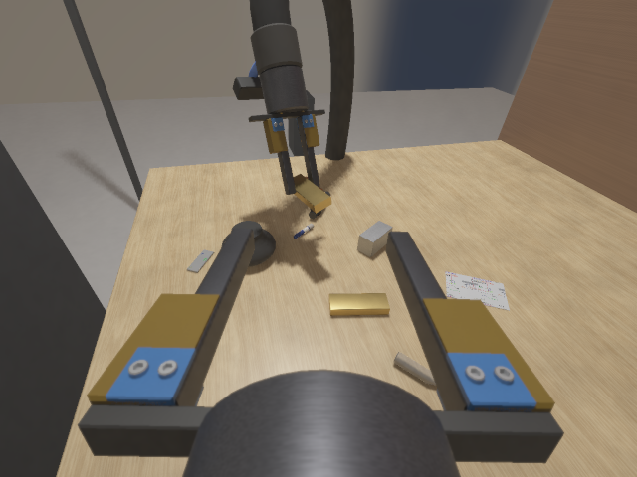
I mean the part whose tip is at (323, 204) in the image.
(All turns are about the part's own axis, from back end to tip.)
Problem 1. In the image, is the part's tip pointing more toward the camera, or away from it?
toward

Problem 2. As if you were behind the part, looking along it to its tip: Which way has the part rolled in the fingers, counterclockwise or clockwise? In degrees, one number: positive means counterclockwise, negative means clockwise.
-17
